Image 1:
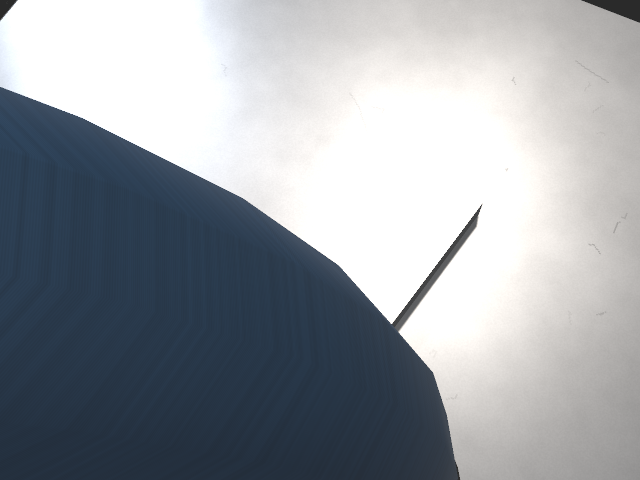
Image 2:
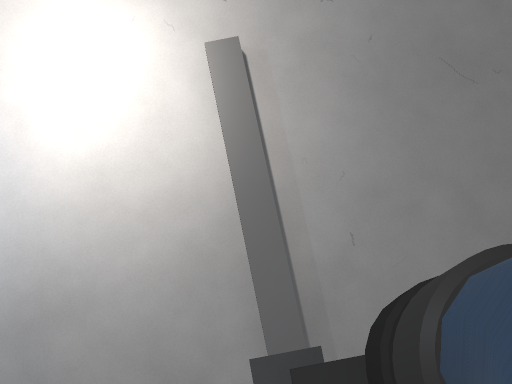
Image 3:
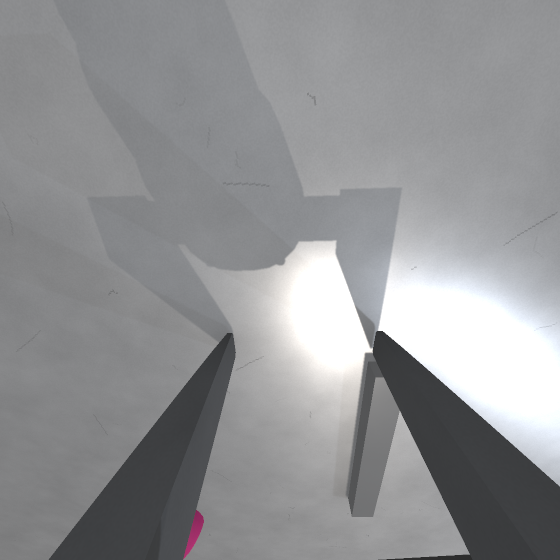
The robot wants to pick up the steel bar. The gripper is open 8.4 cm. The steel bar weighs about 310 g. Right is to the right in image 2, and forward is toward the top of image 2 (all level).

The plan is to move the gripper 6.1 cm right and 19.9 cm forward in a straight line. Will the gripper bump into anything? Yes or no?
Yes
